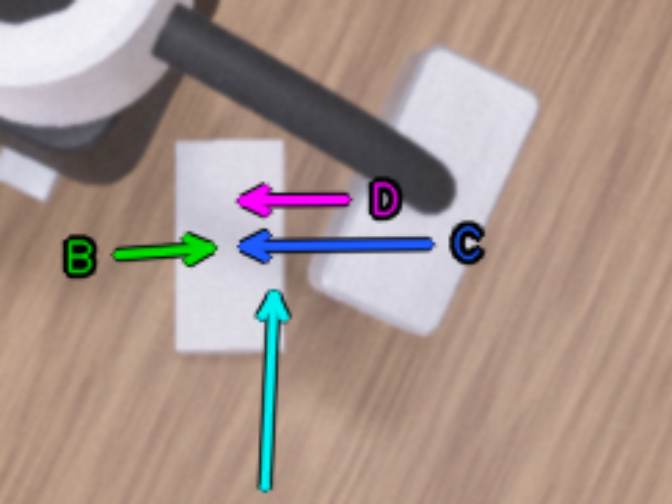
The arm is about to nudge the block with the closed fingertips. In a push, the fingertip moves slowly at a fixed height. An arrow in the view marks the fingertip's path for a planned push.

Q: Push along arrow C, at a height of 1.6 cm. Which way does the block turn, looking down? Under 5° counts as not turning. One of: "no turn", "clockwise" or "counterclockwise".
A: no turn
